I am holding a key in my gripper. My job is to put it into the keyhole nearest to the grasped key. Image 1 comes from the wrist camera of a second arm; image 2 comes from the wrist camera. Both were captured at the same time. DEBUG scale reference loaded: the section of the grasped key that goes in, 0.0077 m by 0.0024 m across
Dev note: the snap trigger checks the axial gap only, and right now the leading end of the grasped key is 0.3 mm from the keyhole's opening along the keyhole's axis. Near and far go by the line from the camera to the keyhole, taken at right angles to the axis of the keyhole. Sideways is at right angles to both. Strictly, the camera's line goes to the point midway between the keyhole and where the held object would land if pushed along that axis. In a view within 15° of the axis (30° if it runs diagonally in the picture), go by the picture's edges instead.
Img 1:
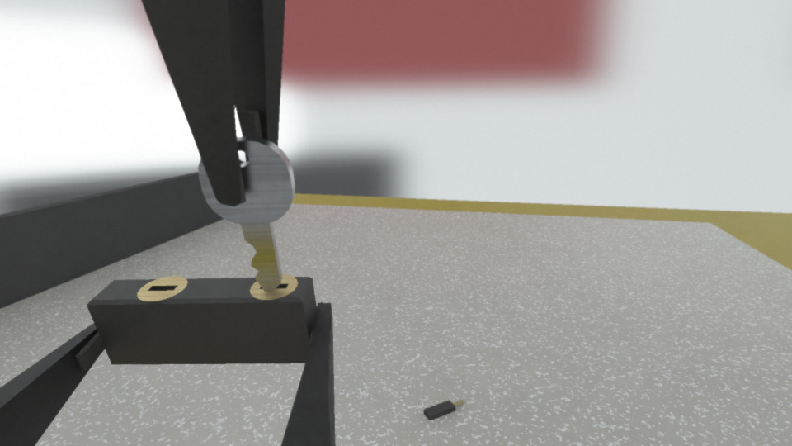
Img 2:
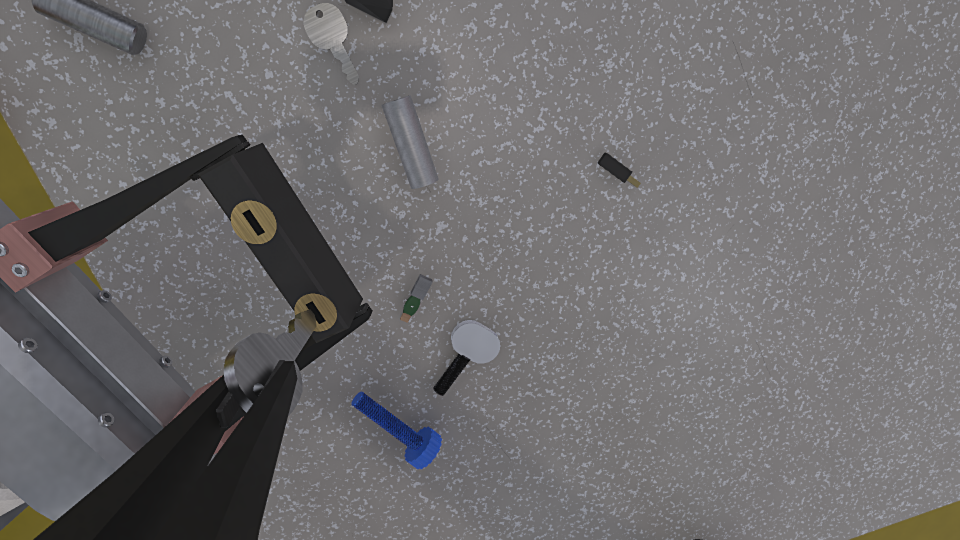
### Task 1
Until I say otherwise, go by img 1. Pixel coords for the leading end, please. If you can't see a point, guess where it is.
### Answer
(269, 289)
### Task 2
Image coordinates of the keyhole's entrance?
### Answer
(274, 286)
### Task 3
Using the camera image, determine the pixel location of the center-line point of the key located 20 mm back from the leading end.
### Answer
(257, 229)
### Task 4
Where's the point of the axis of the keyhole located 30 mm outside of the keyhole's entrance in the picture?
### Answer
(255, 191)
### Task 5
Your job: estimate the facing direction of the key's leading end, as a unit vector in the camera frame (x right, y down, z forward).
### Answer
[0.02, 0.87, 0.49]
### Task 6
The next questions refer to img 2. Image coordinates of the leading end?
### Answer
(309, 313)
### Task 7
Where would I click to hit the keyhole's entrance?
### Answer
(315, 312)
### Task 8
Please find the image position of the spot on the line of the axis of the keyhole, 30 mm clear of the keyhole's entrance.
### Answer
(283, 362)
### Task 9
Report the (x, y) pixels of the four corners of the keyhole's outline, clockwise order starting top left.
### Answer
(305, 304), (312, 301), (326, 321), (319, 324)
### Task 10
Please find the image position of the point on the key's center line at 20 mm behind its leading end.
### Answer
(285, 347)
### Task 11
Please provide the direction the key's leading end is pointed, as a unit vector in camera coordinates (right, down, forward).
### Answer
[0.05, -0.43, 0.90]
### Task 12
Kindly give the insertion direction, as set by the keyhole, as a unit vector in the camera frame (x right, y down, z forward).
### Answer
[0.01, -0.38, 0.92]
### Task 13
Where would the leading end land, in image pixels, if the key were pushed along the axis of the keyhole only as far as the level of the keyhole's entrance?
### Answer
(309, 313)
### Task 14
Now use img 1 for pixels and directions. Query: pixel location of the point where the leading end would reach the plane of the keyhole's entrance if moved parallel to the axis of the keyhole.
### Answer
(270, 289)
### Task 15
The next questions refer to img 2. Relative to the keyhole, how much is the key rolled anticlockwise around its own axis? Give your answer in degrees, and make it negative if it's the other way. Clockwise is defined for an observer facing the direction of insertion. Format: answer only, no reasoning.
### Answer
+3
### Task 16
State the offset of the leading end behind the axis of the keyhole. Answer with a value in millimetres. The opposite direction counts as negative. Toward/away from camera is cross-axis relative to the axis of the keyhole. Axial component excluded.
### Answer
+1.3
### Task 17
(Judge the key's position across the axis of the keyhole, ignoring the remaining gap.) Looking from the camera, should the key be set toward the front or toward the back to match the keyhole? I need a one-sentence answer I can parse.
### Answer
It should be set toward the front.
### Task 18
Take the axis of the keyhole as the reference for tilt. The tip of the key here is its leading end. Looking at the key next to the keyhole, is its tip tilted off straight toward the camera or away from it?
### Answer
Its tip is tilted off toward the camera.
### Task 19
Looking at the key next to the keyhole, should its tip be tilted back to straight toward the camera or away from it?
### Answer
Its tip should be tilted back away from the camera.
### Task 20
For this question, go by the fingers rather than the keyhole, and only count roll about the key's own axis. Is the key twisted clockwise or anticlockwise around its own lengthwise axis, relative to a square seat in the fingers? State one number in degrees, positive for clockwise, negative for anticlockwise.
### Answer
-28
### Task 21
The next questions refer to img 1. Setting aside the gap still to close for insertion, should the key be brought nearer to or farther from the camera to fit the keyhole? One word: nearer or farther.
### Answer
farther
